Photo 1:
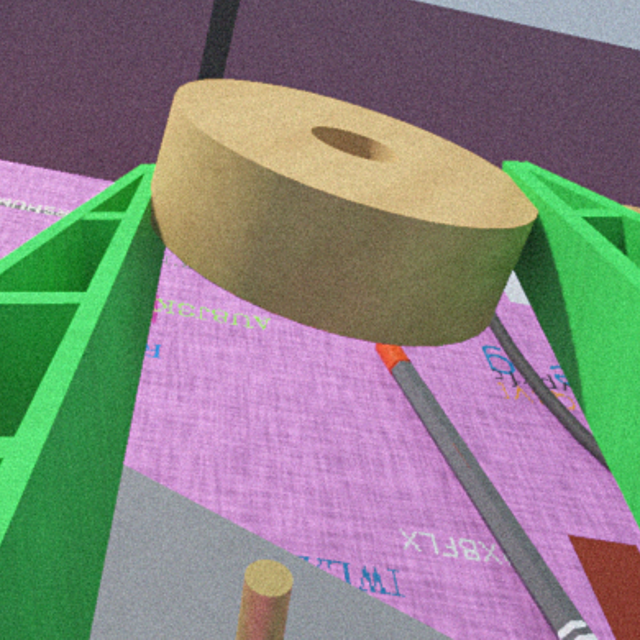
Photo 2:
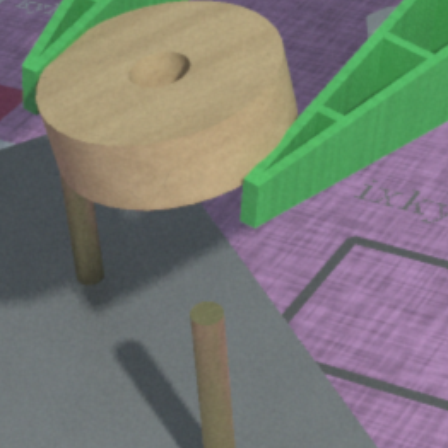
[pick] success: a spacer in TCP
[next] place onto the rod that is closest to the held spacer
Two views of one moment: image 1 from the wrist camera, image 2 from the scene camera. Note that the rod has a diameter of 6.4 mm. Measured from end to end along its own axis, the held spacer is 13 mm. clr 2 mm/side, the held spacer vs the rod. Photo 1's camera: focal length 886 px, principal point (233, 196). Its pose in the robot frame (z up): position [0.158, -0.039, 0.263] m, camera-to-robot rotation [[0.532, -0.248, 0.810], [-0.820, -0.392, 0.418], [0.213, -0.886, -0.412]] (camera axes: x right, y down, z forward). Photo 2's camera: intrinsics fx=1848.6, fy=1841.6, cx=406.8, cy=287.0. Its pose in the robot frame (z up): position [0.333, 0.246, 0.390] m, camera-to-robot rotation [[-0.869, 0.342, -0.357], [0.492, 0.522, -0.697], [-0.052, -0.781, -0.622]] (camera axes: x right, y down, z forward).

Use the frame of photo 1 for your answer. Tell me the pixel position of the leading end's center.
(318, 249)
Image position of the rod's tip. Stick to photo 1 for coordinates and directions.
(268, 577)
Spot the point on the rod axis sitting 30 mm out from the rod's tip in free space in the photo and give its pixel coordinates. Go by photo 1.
(298, 383)
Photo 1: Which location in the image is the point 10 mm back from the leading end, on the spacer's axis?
(345, 171)
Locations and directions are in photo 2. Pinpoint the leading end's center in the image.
(177, 134)
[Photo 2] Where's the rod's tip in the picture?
(207, 313)
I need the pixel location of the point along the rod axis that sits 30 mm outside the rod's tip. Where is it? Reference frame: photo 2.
(196, 195)
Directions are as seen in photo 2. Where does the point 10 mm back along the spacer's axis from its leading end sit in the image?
(164, 86)
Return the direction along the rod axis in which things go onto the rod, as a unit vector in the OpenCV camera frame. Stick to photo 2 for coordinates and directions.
[-0.01, 0.71, 0.71]
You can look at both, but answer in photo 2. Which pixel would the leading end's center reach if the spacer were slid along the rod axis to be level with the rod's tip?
(196, 322)
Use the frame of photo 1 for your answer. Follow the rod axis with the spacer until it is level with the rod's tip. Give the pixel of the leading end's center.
(270, 560)
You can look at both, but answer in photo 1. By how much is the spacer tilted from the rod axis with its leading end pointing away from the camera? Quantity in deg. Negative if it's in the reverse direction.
-2
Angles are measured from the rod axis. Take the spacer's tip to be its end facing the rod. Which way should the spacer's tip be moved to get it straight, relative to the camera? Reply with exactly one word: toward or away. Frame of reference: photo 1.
away
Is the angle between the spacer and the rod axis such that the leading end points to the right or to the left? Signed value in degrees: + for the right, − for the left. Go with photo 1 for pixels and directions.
-10
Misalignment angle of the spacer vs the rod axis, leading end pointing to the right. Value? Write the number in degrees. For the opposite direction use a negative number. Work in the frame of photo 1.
-10
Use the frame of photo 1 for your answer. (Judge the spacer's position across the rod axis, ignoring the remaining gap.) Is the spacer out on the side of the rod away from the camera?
Yes
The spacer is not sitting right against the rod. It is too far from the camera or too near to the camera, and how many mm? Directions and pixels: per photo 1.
Too far from the camera, by 3.1 mm.
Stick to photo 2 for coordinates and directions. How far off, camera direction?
2.3 mm too close to the camera.
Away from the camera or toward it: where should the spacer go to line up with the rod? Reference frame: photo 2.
Away from it
